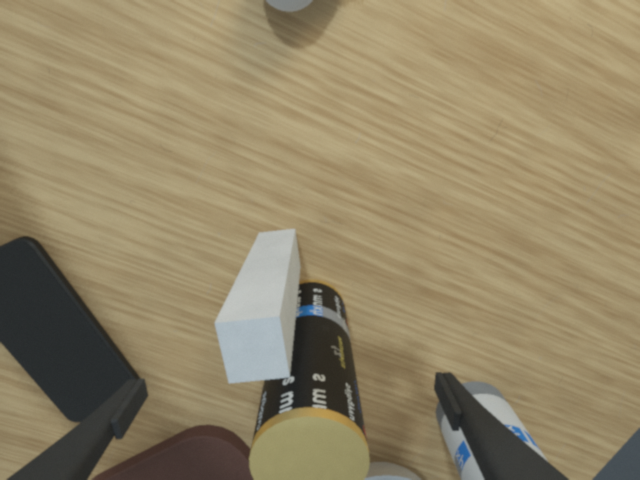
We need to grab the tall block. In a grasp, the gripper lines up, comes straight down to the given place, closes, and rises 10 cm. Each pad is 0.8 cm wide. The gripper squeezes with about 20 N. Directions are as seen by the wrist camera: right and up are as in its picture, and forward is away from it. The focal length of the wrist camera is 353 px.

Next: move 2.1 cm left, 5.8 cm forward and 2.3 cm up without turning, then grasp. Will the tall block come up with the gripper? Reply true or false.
true

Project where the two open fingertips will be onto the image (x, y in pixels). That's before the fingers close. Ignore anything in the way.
(160, 294) and (357, 290)

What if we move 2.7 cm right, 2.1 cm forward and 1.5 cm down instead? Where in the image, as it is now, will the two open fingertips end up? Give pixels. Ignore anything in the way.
(238, 400) and (483, 395)

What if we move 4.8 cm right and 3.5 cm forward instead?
(292, 354) and (516, 349)

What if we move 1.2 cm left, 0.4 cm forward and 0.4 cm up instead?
(120, 370) and (398, 364)

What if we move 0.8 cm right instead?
(170, 386) and (457, 379)

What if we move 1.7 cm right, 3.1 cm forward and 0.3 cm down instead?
(219, 364) and (449, 359)

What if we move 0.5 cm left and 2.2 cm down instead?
(132, 449) and (419, 442)
